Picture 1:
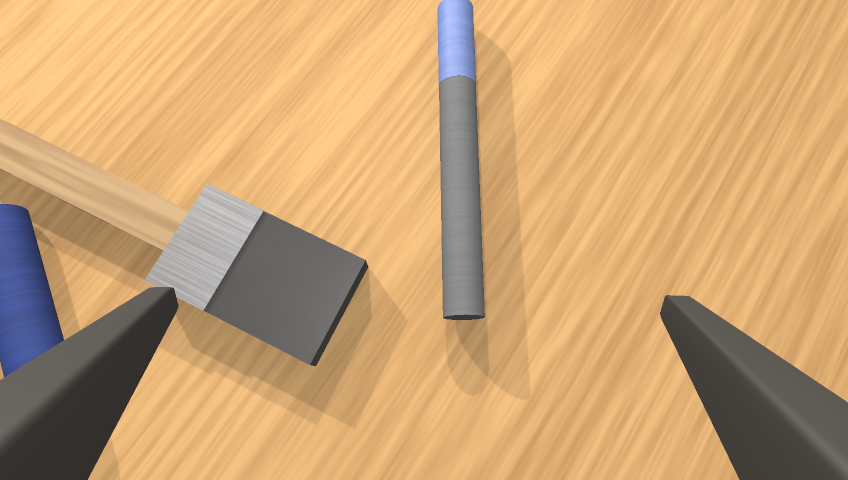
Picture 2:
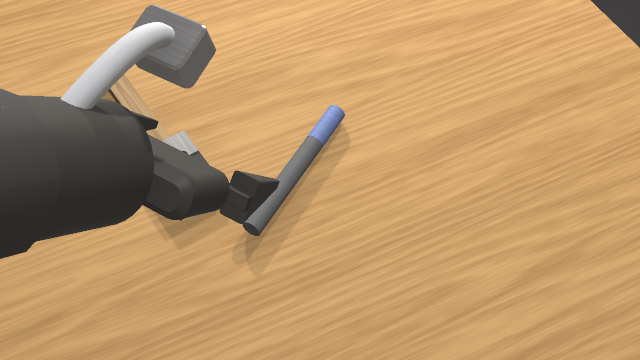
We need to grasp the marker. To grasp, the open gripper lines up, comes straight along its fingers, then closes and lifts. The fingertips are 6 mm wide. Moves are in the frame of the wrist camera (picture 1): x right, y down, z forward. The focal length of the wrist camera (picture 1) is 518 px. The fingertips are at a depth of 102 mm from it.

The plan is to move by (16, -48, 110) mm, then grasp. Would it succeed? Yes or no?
Yes

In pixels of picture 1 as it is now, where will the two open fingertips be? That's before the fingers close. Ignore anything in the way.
(343, 151) and (577, 155)

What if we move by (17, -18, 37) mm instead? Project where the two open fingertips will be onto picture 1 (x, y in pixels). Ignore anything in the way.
(306, 215) and (662, 221)

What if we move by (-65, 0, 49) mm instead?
(35, 278) and (364, 283)

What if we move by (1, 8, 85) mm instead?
(290, 292) and (556, 296)
